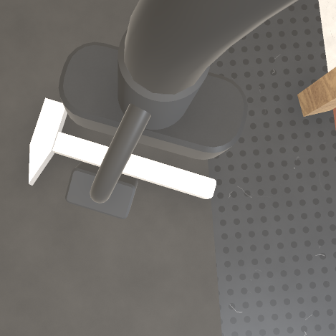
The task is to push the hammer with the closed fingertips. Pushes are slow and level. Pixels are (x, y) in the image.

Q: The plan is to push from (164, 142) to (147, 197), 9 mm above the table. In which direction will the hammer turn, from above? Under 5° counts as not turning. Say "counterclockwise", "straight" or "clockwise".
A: clockwise
